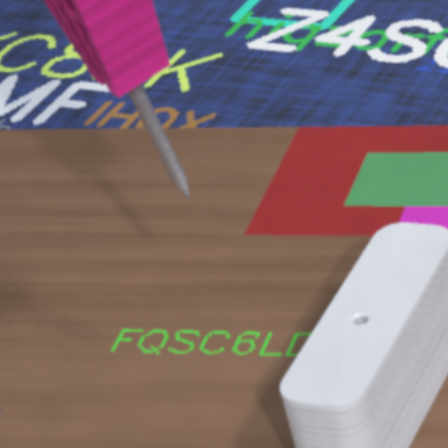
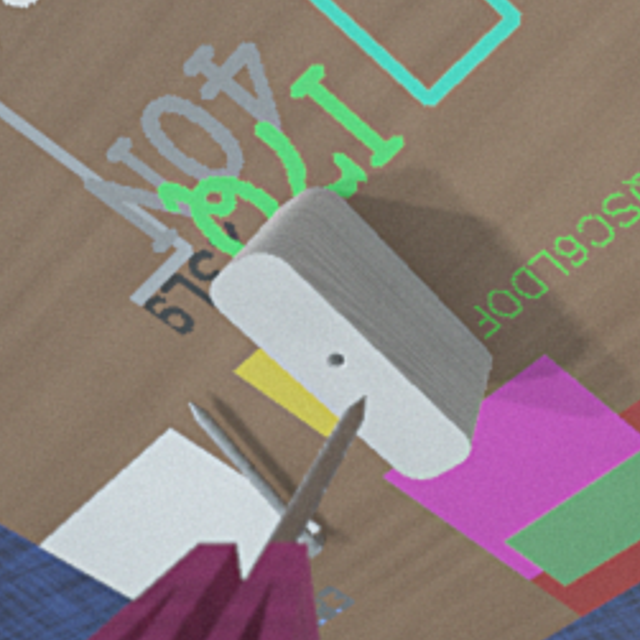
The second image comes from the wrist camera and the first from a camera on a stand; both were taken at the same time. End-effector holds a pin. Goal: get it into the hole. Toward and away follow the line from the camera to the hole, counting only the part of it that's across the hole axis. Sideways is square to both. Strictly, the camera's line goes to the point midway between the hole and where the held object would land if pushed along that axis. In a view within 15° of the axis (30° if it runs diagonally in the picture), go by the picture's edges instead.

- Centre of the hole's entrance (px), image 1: (360, 318)
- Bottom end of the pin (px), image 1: (188, 197)
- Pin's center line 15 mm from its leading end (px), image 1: (161, 142)
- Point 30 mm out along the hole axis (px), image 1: (335, 206)
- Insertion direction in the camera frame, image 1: [0.14, 0.78, 0.61]
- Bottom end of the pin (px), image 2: (365, 396)
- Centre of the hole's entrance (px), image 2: (336, 361)
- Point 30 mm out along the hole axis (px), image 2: (270, 483)
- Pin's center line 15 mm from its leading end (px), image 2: (325, 466)
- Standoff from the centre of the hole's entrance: 34.3 mm
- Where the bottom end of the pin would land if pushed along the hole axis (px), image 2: (423, 267)
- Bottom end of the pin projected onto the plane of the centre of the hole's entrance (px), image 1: (224, 325)

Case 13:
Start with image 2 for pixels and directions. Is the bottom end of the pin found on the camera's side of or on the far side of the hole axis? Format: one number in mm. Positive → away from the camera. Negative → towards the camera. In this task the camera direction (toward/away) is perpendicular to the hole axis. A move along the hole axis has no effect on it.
-30.4

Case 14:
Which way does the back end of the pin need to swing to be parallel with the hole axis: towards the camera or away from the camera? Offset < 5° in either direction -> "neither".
Away

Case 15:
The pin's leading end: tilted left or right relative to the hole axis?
Right

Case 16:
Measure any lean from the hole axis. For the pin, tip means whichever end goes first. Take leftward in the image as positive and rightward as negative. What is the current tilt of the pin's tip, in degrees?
-4°

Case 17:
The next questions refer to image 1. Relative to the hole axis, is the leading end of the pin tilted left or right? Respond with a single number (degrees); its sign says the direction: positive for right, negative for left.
8

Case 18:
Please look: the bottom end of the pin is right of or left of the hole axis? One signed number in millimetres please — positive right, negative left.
-29.5

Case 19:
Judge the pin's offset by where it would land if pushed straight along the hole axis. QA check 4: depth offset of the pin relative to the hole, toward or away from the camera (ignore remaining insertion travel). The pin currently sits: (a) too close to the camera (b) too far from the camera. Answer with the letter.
b

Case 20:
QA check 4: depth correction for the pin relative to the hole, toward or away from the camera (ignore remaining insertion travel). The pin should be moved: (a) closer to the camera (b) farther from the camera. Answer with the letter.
a
